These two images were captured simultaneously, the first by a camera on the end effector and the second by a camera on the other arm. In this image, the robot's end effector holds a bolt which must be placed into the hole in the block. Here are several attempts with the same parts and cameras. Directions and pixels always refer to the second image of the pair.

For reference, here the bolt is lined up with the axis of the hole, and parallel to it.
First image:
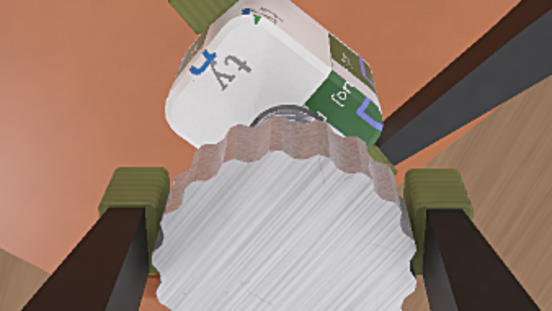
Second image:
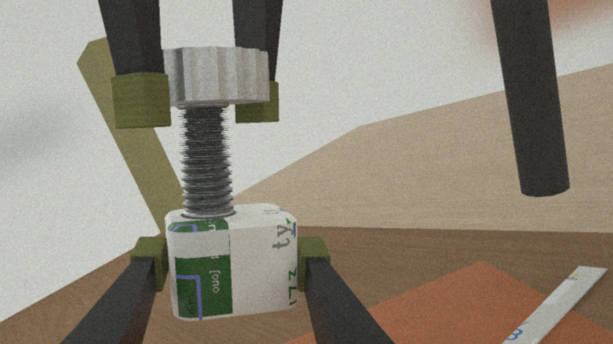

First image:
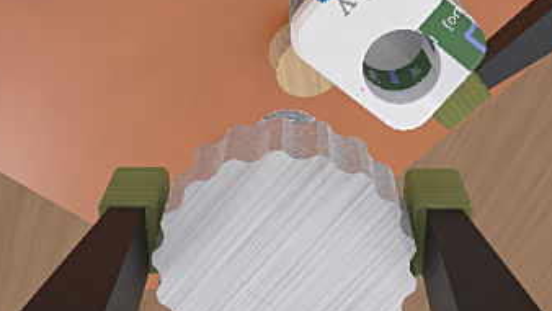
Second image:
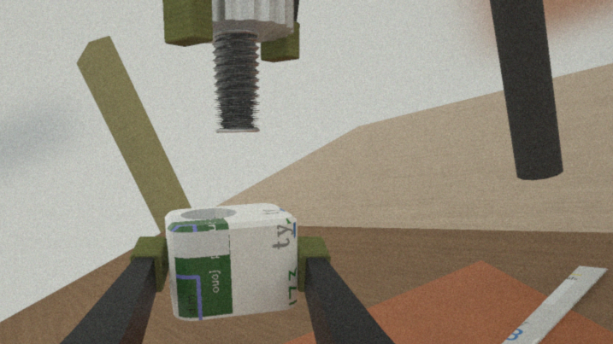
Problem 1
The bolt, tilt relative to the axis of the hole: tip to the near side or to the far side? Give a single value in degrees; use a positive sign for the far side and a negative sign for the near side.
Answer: -1
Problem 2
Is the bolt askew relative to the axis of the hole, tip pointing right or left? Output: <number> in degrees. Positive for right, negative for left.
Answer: -1
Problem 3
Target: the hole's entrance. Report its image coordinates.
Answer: [208, 213]
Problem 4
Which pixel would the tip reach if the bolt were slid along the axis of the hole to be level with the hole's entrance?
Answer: [240, 199]
